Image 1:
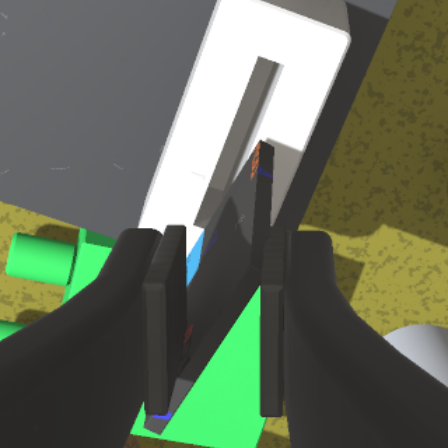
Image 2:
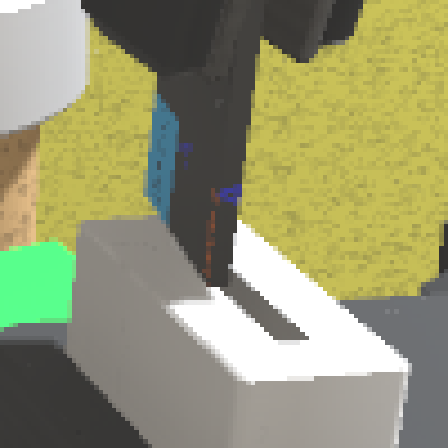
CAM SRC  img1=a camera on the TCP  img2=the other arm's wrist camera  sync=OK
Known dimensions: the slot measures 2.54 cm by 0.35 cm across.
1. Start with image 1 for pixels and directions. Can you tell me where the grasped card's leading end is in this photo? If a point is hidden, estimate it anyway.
(222, 214)

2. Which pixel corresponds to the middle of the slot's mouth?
(237, 148)

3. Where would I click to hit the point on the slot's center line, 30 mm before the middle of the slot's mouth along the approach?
(222, 264)

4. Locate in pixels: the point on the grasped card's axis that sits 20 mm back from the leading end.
(211, 294)

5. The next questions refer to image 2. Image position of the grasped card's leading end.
(184, 239)

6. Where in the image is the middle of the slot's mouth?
(236, 288)

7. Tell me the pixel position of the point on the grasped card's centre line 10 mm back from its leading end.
(196, 139)

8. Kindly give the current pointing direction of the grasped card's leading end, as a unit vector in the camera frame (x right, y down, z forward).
[-0.05, 0.90, 0.44]

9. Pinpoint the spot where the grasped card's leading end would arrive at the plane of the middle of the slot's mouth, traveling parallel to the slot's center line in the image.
(183, 252)

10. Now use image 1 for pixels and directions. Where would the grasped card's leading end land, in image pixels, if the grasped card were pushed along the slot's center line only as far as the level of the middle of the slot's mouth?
(222, 210)

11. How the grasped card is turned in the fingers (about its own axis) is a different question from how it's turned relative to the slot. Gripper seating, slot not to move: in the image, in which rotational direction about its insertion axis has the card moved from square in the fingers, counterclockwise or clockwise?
Clockwise

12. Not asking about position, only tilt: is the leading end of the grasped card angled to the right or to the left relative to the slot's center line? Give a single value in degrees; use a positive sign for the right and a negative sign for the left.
0.0

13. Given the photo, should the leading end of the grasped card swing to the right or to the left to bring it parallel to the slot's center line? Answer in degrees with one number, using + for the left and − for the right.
0.0

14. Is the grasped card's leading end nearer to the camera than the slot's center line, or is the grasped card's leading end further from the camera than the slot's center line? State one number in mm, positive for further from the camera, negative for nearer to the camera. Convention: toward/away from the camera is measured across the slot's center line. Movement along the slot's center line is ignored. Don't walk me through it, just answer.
9.2

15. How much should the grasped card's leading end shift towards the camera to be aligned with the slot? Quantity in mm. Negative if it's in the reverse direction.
9.2

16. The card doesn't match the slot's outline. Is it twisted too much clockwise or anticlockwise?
clockwise
